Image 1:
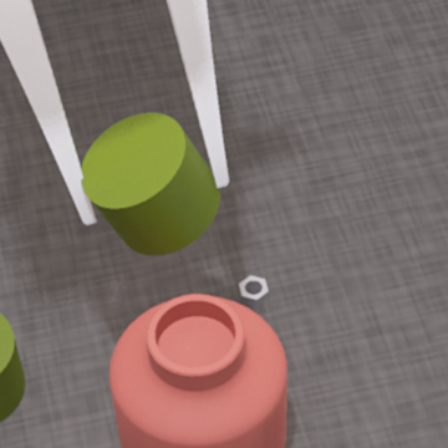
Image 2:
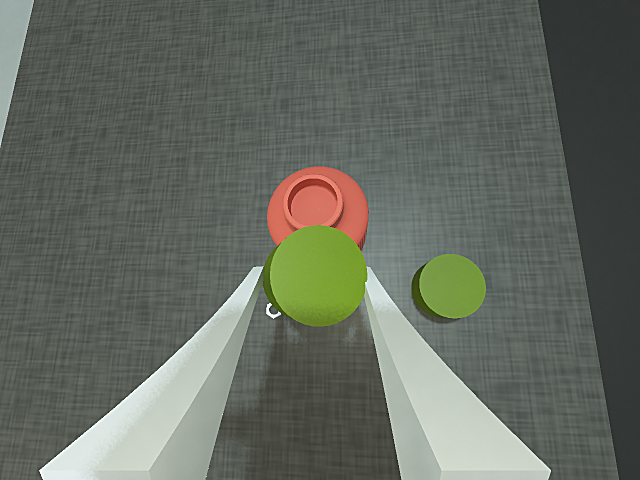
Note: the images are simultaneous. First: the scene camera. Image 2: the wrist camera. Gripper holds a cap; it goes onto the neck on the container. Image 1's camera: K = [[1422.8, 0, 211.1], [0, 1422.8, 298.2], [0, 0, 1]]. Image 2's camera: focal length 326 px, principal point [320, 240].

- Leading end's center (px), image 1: [169, 209]
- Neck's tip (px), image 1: [195, 333]
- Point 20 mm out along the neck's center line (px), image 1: [192, 295]
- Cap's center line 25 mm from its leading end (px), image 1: [134, 163]
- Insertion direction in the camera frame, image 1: [0.03, 0.58, 0.81]
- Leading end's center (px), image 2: [304, 277]
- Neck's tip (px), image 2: [312, 201]
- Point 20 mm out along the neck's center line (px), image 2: [306, 187]
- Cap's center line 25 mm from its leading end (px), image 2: [319, 274]
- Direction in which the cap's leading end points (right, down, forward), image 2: [-0.26, 0.14, 0.95]
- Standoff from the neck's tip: 14.2 mm
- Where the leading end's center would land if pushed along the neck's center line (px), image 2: [308, 280]
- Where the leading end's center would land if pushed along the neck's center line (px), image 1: [172, 236]
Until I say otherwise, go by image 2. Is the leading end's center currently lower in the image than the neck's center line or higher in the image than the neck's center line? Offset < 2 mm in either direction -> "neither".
Lower
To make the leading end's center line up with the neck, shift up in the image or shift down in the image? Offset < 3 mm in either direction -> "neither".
Up
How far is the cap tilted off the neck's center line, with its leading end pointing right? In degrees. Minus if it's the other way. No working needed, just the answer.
-21.2
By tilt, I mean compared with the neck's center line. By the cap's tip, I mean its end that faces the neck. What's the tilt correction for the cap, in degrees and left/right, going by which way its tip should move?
21.2° right
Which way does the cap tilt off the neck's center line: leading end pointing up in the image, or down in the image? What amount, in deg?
Up, 3.6°
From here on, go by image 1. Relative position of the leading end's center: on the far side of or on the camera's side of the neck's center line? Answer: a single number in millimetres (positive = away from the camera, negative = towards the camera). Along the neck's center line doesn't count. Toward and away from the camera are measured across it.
38.5
